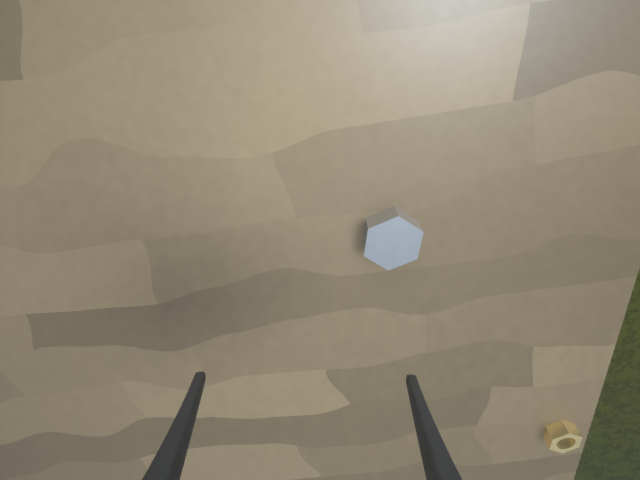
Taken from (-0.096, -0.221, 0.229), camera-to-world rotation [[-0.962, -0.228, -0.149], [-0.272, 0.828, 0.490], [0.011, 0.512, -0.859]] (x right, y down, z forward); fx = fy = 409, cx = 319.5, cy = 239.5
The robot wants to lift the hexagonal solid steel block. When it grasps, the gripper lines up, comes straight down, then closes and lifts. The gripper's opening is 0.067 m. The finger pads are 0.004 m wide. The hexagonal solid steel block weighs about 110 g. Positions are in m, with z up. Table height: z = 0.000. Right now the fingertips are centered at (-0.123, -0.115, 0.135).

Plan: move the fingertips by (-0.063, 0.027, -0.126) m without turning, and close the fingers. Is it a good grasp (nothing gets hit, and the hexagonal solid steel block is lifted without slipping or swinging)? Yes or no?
No

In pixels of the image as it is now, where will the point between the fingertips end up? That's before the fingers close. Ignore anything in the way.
(391, 267)

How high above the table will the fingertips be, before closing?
0.009 m

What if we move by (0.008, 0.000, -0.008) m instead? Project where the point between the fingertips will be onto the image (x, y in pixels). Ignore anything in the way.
(284, 354)

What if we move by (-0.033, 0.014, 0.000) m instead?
(384, 419)
